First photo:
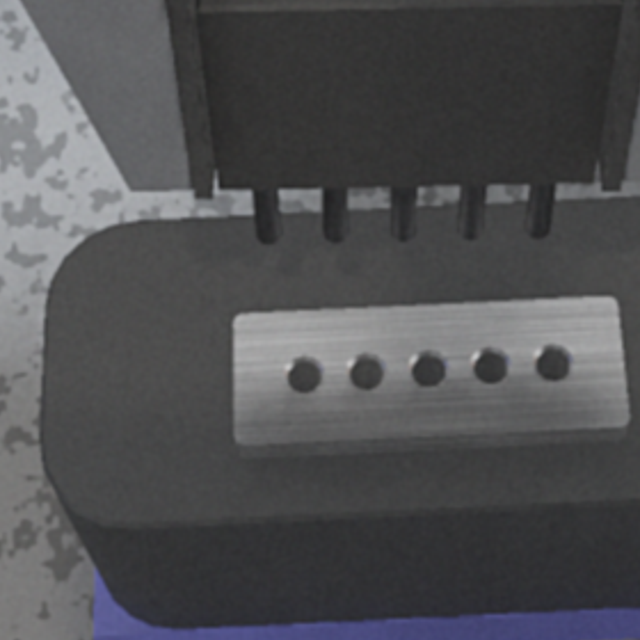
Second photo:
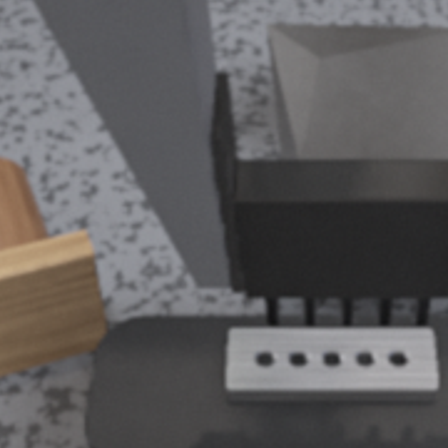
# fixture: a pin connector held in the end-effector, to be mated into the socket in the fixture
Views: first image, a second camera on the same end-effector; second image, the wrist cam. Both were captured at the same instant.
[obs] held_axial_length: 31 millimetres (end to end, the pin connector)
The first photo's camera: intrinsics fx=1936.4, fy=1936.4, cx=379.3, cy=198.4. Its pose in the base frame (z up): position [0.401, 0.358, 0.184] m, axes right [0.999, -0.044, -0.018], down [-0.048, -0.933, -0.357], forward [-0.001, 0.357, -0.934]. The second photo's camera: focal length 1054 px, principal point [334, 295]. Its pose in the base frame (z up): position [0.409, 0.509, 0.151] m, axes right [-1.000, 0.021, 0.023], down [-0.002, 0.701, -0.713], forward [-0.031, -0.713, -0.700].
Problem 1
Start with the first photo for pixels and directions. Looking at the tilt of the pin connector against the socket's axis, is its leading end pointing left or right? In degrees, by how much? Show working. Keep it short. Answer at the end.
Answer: Leading end at [403, 231]
20 mm back along its center line: [406, 71]
If it were straight, that would be at [399, 98]
The difference has a component of 7.0 px right
At about 14.99 px/mm, that's 7.0 / 14.99 = 0.5 mm
Its rear end leans asin(0.5 / 20) = 1° that way, so its leading end points left
Answer: Left, 1°
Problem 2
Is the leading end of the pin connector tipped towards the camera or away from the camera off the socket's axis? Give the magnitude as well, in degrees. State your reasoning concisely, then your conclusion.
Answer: If it were straight, the pin connector would be seen about 26° from end-on
It's seen about 32° from end-on
Its rear end leans 32 - 26 = 6° away from the camera, so its leading end points towards the camera
Answer: Towards, 6°
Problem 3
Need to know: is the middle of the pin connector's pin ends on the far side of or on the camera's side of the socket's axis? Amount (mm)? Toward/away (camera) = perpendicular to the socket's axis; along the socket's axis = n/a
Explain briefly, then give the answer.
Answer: The first photo: leading end at [403, 231], socket at [428, 369]
The second photo: leading end at [347, 321], socket at [332, 358]
Let g be the gap along the axis, d the offset away from the first photo's camera, and s the offset to the right in the first photo
s ≈ -1.8 mm
In the first photo it looks 10.4 mm out along the axis: 0.37 g + 0.93 d + 0.01 s = 10.4
In the second photo it looks 5.1 mm out along the axis: 0.59 g - 0.81 d - 0.01 s = 5.1
Solving: g = 15.5 mm, d = 5.0 mm
Answer: Far side, 5.0 mm
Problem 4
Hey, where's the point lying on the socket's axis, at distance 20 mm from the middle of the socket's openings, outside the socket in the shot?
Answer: [428, 265]
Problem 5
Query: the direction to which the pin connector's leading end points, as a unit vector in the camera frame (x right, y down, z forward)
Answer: [0.00, 0.55, 0.84]
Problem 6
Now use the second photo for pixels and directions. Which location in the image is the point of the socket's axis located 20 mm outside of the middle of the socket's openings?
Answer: [335, 272]
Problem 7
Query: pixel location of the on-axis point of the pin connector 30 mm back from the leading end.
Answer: [349, 183]
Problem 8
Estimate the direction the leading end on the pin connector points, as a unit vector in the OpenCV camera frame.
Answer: [0.00, 0.55, 0.84]
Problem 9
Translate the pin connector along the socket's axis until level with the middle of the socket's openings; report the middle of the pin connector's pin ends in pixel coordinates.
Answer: [343, 385]
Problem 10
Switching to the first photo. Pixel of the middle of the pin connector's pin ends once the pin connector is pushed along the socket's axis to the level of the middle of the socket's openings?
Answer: [405, 313]
